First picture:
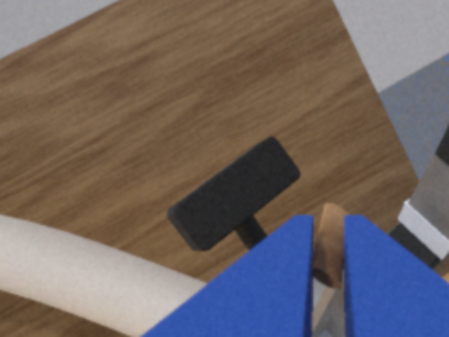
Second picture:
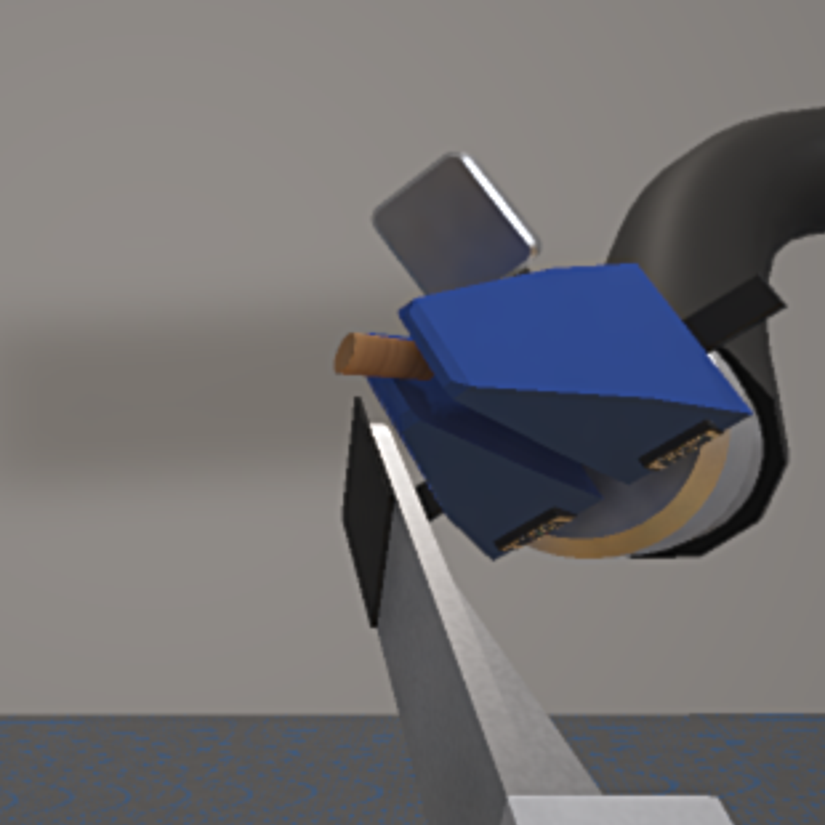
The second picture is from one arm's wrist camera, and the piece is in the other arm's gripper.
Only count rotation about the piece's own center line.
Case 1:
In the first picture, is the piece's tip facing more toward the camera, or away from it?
away

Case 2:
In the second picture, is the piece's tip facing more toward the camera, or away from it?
toward

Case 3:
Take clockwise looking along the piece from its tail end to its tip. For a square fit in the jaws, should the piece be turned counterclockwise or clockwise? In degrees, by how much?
counterclockwise, 32 deg

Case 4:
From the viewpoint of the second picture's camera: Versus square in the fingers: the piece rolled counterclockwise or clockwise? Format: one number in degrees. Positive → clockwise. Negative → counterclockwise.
-32
